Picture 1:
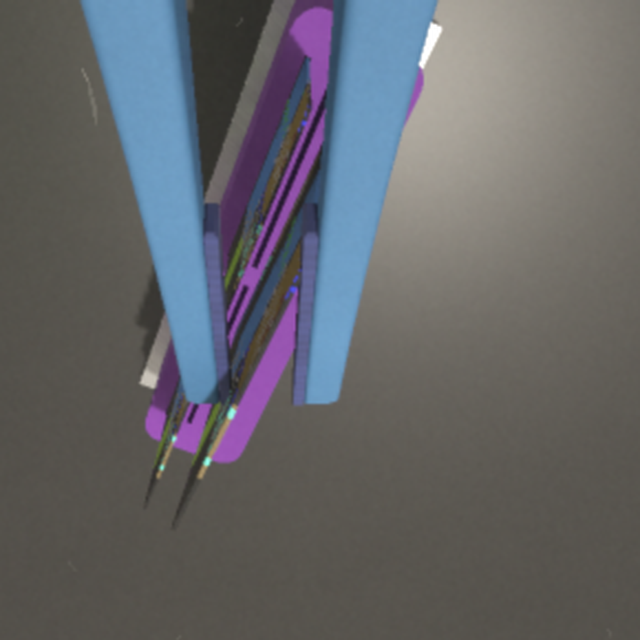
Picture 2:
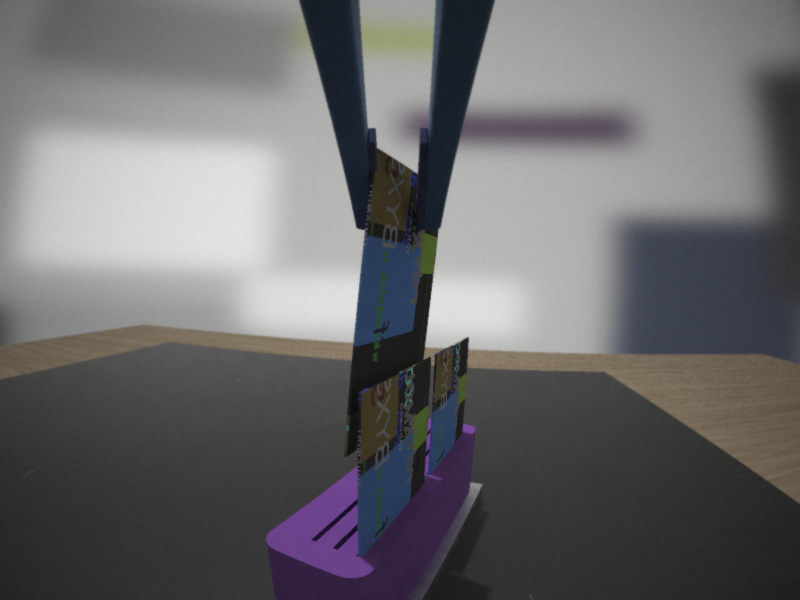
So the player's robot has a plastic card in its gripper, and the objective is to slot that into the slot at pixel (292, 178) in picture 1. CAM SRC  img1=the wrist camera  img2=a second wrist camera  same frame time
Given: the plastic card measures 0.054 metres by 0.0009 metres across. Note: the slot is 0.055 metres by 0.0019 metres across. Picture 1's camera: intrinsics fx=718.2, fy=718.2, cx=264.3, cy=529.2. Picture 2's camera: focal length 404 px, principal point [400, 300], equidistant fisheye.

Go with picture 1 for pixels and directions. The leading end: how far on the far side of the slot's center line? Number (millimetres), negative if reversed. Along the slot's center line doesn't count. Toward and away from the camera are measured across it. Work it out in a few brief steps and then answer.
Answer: Picture 1: leading end at [278, 240], slot at [292, 178]
Picture 2: leading end at [386, 428], slot at [375, 508]
Let g be the gap along the axis, d the offset away from picture 1's camera, and s the offset to the right in picture 1
s ≈ -2.8 mm
In picture 1 it looks 14.3 mm out along the axis: 0.28 g + 0.96 d + 0.02 s = 14.3
In picture 2 it looks 27.7 mm out along the axis: 0.84 g + 0.54 d + 0.04 s = 27.7
Solving: g = 28.9 mm, d = 6.5 mm
Answer: +6.5
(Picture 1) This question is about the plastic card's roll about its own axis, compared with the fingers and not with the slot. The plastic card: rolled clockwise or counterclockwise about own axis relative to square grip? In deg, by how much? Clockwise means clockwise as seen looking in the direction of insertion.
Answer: Clockwise, 24°
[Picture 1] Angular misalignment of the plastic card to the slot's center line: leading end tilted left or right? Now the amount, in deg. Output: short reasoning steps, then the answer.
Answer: Leading end at [278, 240]
50 mm back along its center line: [255, 325]
If it were straight, that would be at [273, 334]
The difference has a component of 18.6 px left
At about 4.99 px/mm, that's 18.6 / 4.99 = 3.7 mm
Its tail end leans asin(3.7 / 50) = 4° that way, so its leading end points right
Answer: Right, 4°
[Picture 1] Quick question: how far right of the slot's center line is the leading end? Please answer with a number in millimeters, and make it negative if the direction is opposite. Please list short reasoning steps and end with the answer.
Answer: Leading end at [278, 240], slot at [292, 178]
Gap along the axis ≈ 28.8 mm
Pushed straight in, it lands at [281, 202]
Its miss has a component of 9.9 px left
Scale that way ≈ 3.58 px/mm
Offset = 9.9 / 3.58 = 2.8 mm
Answer: -2.8
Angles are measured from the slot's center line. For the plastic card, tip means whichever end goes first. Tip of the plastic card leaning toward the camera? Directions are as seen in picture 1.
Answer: No
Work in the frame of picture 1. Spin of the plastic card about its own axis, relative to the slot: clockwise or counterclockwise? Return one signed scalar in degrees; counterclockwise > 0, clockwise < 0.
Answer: -1
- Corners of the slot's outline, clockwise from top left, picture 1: [332, 71], [339, 75], [257, 267], [251, 265]
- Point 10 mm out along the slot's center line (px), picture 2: [376, 484]
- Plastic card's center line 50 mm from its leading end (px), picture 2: [402, 282]
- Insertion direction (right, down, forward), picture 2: [-0.04, 1.00, 0.05]
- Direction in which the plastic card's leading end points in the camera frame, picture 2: [-0.11, 0.99, 0.09]
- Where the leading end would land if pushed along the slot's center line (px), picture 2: [384, 499]
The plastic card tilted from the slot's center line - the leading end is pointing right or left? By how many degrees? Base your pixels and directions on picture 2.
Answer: Left, 4°
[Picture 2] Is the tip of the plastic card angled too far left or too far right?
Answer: Too far left
